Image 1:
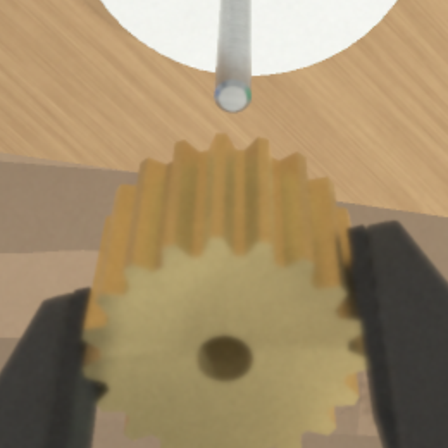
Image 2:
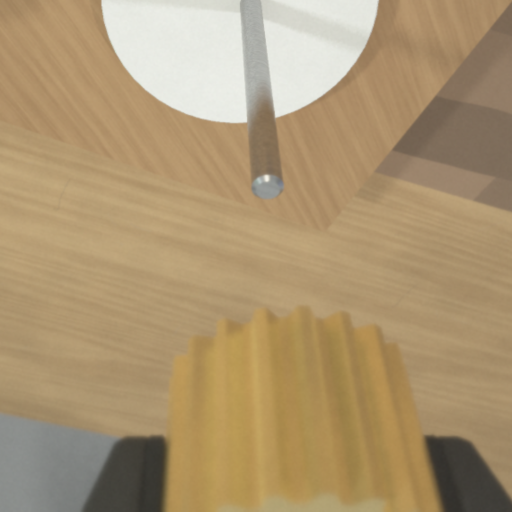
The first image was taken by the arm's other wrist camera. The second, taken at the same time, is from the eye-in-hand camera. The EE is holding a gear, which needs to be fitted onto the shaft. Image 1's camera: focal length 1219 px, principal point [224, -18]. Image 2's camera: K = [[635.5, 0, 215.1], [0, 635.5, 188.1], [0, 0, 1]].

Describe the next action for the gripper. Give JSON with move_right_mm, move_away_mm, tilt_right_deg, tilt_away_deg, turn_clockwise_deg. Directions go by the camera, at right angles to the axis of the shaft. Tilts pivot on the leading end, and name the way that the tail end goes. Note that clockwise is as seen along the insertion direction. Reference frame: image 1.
{"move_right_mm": 0.1, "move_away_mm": 0.0, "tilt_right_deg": 0, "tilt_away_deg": 0, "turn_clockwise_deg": 0}
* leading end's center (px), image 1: [227, 242]
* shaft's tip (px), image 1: [232, 98]
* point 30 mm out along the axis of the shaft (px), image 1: [229, 225]
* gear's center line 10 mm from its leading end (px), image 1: [226, 299]
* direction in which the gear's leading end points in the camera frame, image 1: [0.02, -0.38, 0.92]
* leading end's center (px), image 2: [286, 379]
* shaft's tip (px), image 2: [267, 190]
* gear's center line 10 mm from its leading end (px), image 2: [294, 463]
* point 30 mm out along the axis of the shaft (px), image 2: [283, 354]
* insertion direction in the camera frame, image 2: [0.00, -0.66, 0.75]
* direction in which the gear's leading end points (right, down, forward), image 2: [0.00, -0.66, 0.75]
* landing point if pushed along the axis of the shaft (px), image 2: [268, 190]
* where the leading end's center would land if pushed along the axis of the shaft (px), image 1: [232, 98]
